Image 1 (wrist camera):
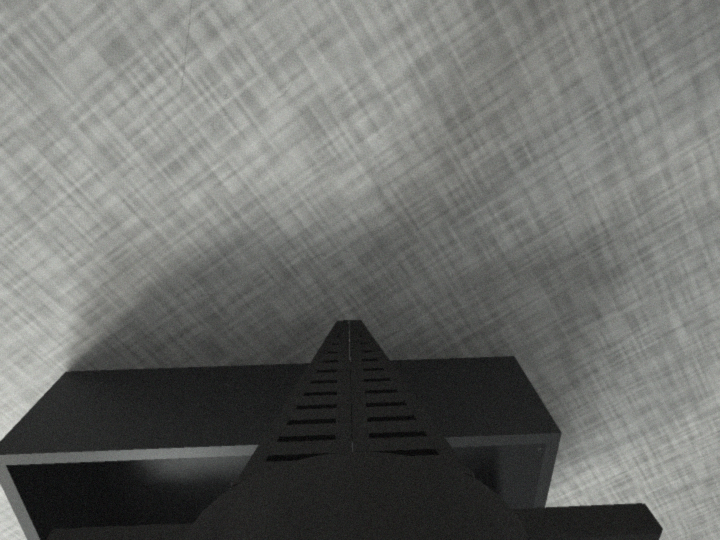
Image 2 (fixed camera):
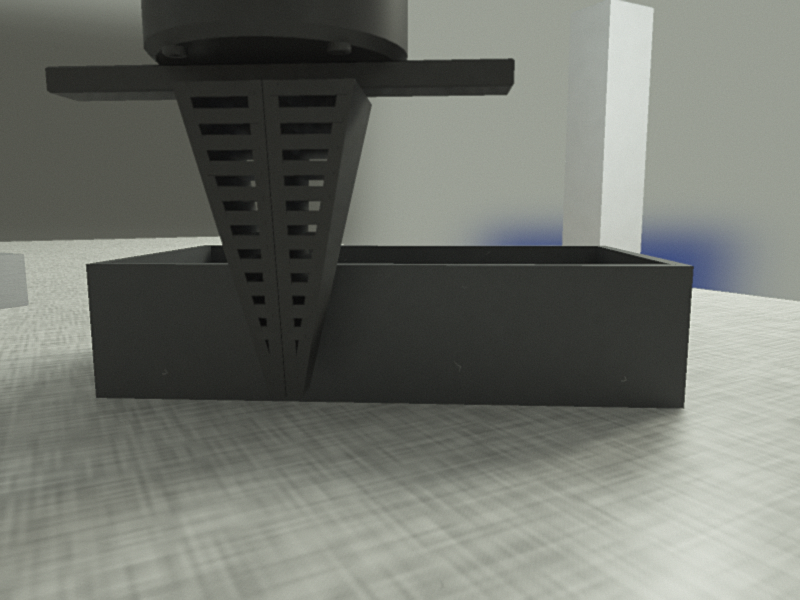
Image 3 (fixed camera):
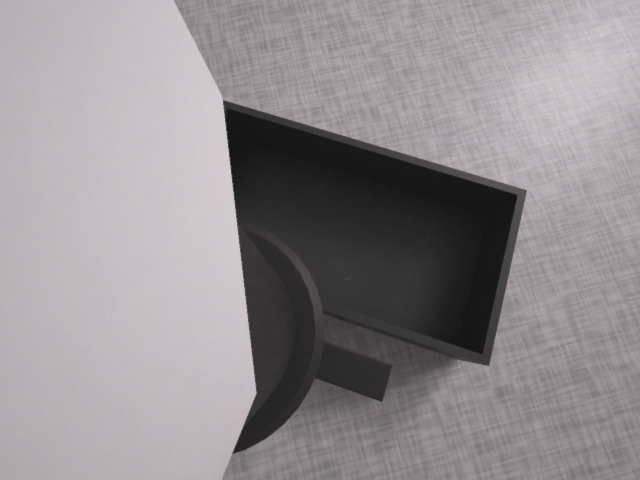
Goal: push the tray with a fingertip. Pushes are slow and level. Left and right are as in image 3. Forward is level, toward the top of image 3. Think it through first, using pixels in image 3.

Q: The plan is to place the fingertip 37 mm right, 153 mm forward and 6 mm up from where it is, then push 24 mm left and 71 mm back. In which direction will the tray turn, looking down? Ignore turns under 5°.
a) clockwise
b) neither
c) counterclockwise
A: Center of mass: (341, 234)
Path: (333, 80) to (294, 186)
Looking along the push, its line passes 35 mm right of the center of mass.
Pushing on the right turns it counterclockwise.
Answer: c
